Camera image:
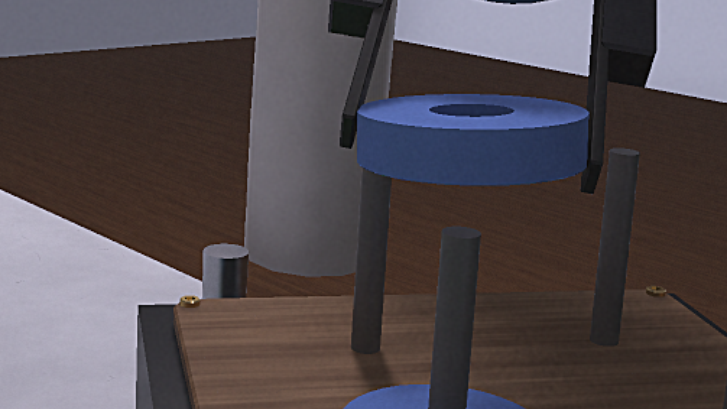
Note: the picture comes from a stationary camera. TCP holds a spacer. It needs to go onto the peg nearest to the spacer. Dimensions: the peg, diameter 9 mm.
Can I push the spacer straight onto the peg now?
No. Swing the spacer's tail end 4 deg right and 2 deg closer to the camera, pivoting on its lower end. Then slide it straight on.

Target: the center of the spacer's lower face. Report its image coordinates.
(470, 161)

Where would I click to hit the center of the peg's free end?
(461, 232)

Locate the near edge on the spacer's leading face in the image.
(468, 185)

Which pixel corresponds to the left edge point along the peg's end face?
(441, 230)

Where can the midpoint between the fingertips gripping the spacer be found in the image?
(467, 155)

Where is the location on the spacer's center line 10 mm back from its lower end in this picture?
(471, 118)

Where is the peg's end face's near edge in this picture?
(460, 238)

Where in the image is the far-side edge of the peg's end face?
(461, 226)

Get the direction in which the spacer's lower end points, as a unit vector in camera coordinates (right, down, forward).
[0.01, 0.99, 0.16]

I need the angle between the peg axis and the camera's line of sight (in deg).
73 deg

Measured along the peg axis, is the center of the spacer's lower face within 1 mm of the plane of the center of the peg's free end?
No

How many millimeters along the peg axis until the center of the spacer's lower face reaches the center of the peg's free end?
16.5 mm

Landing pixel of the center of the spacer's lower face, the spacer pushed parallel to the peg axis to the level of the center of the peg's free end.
(464, 230)

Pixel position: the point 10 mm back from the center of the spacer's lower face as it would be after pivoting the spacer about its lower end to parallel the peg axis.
(474, 118)

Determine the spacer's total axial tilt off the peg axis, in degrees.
4 deg
